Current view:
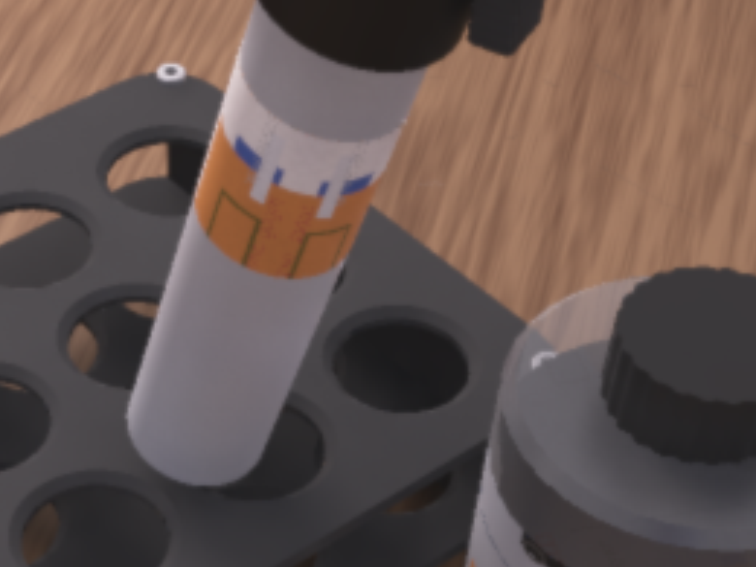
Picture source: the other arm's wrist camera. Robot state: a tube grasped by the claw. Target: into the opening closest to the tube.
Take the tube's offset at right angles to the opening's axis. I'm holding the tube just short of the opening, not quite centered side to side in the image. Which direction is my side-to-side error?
Leftward.
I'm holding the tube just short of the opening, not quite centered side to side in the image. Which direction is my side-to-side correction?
Rightward.
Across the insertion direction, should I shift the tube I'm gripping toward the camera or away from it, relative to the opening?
I should shift it away from the camera.
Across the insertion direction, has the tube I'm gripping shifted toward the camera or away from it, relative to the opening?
It has shifted toward the camera.
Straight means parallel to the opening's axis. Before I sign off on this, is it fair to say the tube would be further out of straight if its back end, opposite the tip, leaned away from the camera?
No
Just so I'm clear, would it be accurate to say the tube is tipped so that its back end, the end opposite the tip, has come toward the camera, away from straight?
Yes
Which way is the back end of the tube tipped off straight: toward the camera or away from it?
The back end is tipped toward the camera.
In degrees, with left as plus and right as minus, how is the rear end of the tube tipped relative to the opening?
-13°
